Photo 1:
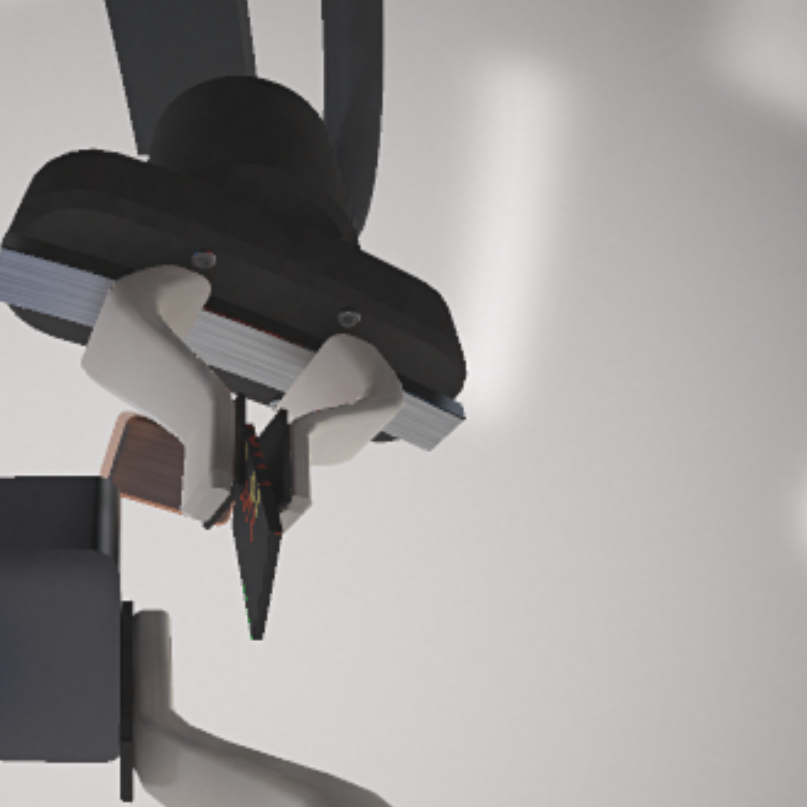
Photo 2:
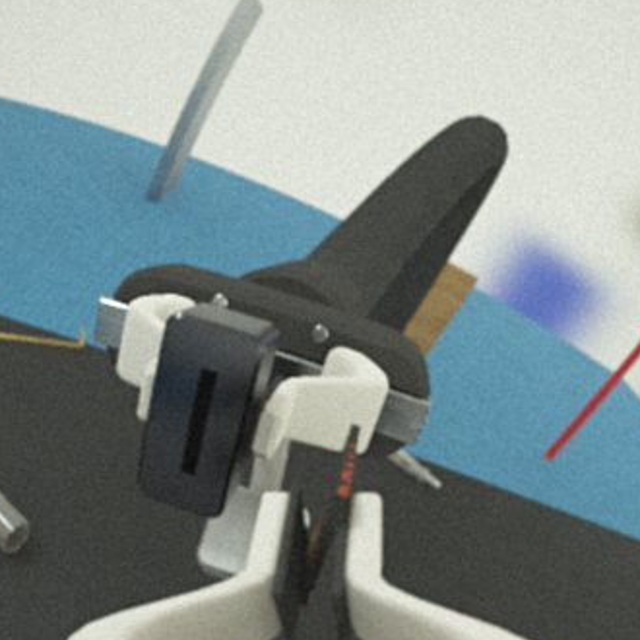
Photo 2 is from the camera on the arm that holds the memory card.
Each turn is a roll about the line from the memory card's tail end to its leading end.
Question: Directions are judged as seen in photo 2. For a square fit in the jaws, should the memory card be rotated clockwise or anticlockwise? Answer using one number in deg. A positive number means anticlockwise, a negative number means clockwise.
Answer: +20

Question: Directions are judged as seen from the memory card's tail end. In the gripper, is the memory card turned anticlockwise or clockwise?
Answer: Clockwise

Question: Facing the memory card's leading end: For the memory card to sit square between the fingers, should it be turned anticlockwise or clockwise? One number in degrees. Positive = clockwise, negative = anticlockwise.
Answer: +20

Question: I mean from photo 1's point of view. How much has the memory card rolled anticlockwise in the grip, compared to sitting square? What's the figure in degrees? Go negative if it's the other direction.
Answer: +20
